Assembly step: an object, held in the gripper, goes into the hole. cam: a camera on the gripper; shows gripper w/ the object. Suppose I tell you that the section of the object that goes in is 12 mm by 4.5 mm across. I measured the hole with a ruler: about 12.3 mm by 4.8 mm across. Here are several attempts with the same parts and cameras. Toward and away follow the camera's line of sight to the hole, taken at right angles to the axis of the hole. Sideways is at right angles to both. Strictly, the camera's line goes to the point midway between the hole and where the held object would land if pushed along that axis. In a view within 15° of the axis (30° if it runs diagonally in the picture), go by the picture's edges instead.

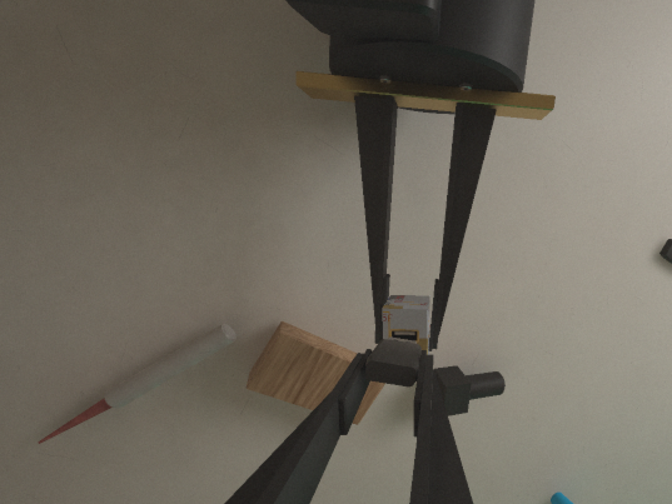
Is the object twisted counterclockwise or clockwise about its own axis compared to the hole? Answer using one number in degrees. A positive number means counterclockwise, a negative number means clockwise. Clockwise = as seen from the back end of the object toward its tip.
-9
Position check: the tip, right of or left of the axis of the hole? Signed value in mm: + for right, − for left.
0
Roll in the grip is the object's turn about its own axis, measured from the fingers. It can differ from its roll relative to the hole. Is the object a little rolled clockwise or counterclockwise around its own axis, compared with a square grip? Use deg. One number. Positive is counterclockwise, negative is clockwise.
-9
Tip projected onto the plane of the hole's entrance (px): (404, 335)
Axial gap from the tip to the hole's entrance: 11 mm

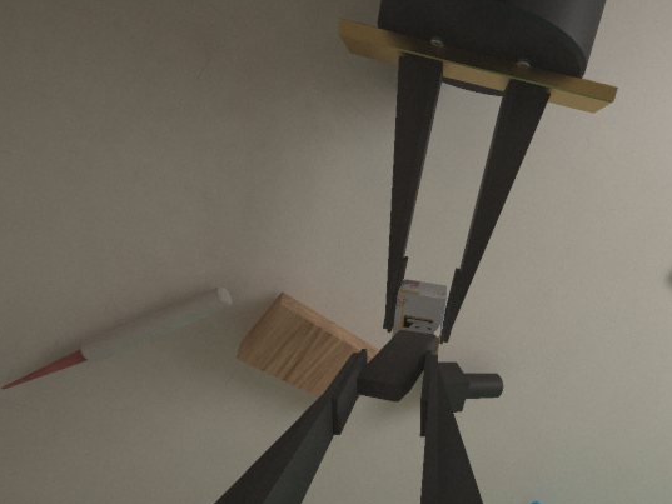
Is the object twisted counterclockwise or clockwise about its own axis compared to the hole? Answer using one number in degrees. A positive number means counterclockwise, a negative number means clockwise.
8
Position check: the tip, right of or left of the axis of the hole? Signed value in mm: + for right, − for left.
5
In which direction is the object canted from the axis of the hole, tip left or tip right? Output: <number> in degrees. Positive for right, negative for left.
15
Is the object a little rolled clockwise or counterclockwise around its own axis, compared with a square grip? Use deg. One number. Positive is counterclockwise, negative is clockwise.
1
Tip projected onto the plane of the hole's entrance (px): (427, 325)
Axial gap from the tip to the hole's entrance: 2 mm

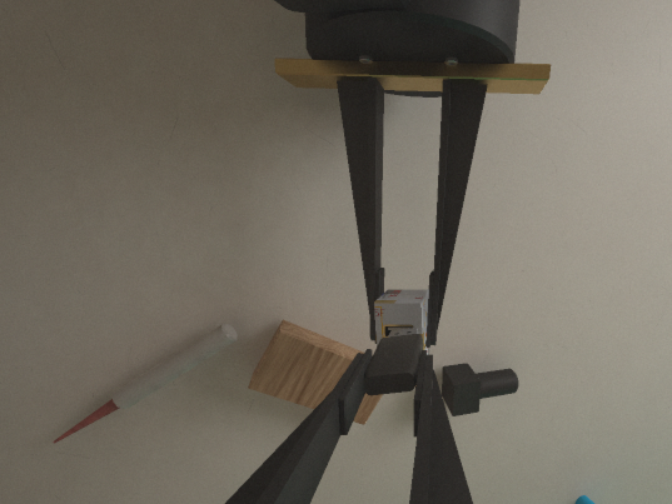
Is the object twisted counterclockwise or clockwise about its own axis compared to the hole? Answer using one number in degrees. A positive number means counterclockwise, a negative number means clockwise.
6
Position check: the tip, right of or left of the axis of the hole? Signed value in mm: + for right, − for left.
3
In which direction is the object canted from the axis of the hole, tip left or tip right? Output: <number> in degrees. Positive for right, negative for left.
-3
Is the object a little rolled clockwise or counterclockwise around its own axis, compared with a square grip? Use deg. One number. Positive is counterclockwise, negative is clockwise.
8
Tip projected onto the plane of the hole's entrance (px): (405, 331)
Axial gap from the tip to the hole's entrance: 3 mm

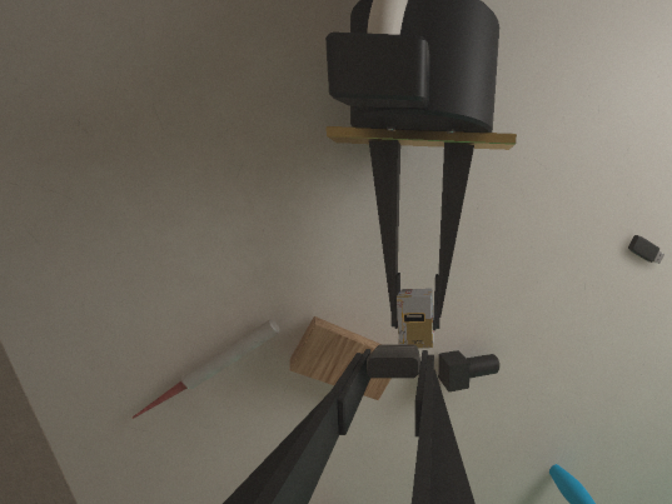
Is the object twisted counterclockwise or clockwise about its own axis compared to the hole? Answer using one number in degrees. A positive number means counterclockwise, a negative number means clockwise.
-3
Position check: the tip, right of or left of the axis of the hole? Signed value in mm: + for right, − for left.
-3
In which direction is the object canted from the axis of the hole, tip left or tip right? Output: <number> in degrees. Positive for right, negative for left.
-1
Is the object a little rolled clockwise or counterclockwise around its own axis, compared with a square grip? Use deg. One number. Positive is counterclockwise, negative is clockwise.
1
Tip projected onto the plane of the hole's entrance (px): (410, 314)
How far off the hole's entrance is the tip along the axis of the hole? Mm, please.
Hard to tell at this size: about 58 to 81 mm. A closer look would settle it.
